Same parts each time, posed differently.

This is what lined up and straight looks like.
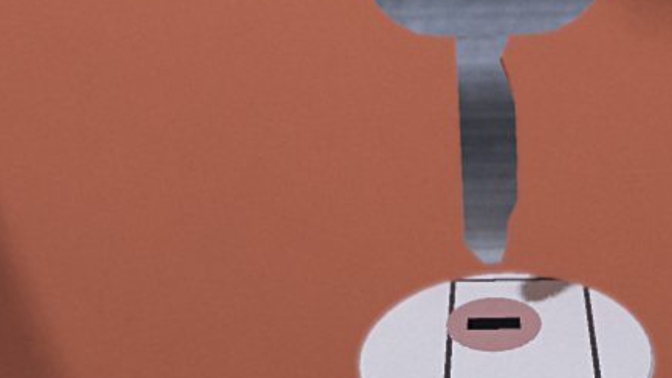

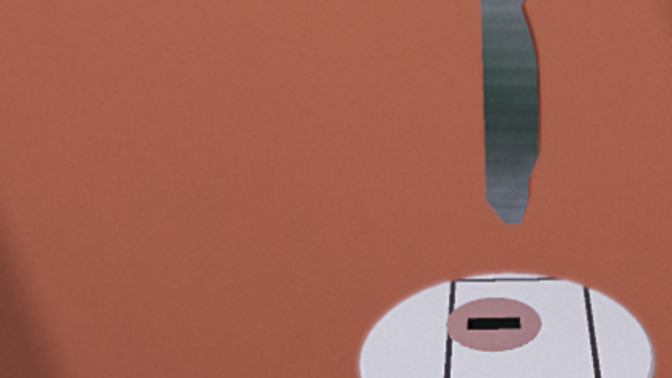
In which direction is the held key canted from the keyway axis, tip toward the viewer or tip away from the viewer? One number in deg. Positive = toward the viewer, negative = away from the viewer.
+10
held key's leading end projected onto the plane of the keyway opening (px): (515, 308)

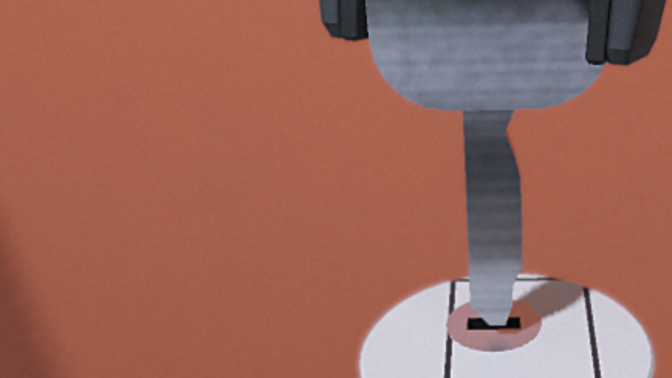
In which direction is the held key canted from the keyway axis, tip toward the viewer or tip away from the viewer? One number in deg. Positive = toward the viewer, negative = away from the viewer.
+1
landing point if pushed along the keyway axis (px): (497, 335)
